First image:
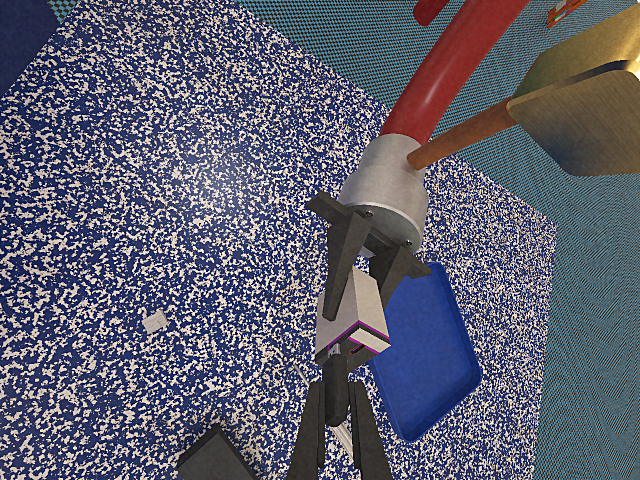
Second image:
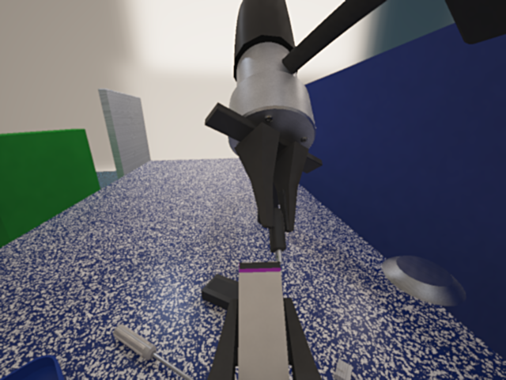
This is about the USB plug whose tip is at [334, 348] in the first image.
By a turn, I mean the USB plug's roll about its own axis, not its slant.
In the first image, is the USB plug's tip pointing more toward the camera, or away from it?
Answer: Away

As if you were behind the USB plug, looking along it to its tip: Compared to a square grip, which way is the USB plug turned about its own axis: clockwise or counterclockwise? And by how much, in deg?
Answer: Clockwise, 31°
